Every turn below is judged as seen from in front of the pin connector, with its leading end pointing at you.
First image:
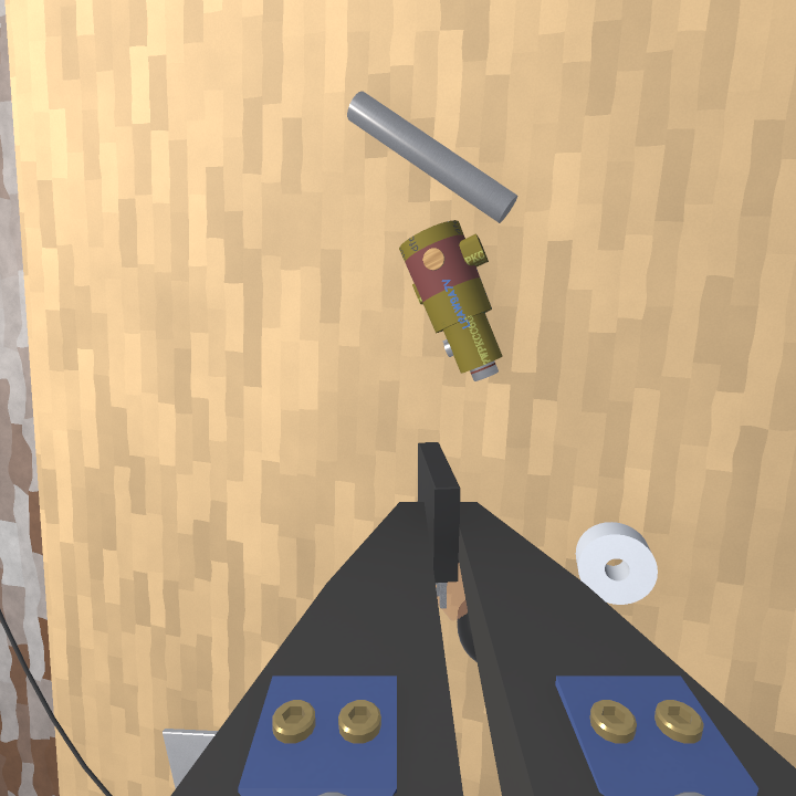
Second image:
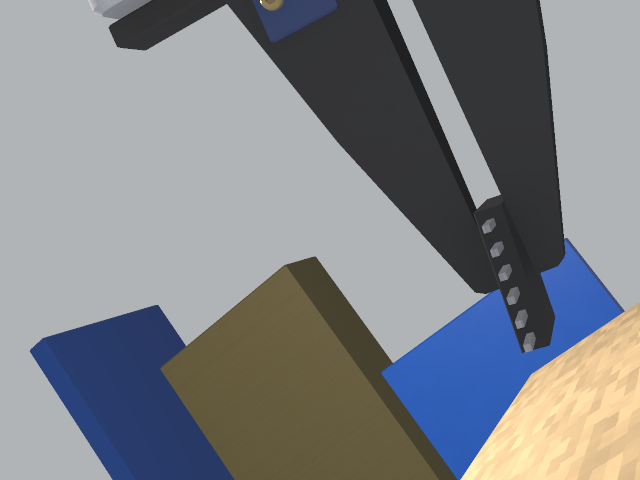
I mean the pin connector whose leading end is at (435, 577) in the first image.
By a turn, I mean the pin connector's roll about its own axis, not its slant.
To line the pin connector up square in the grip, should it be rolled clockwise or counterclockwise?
counterclockwise
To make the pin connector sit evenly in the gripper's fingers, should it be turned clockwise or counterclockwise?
counterclockwise
